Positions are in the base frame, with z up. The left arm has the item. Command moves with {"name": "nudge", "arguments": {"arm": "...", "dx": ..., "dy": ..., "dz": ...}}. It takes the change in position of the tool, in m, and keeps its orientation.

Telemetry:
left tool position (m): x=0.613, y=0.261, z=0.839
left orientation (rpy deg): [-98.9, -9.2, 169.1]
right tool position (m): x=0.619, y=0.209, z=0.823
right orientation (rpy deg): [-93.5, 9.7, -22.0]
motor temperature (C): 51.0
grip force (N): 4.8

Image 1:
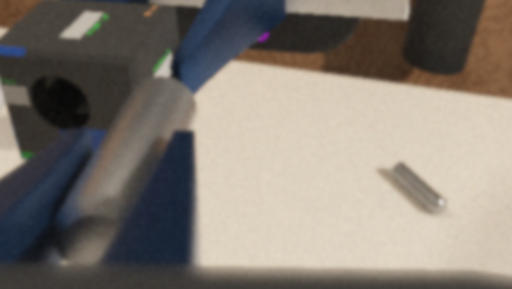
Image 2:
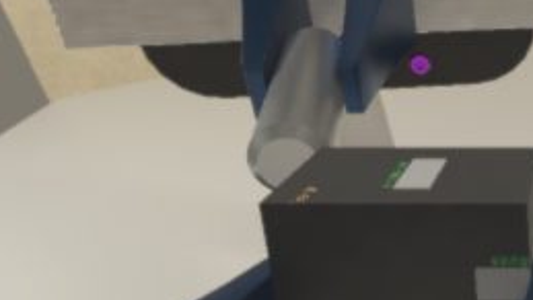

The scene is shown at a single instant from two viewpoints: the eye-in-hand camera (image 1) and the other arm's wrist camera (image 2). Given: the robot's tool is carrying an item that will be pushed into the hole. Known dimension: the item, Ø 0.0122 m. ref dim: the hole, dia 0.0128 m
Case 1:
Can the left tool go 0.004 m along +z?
{"name": "nudge", "arguments": {"arm": "left", "dx": 0.000, "dy": 0.000, "dz": 0.004}}
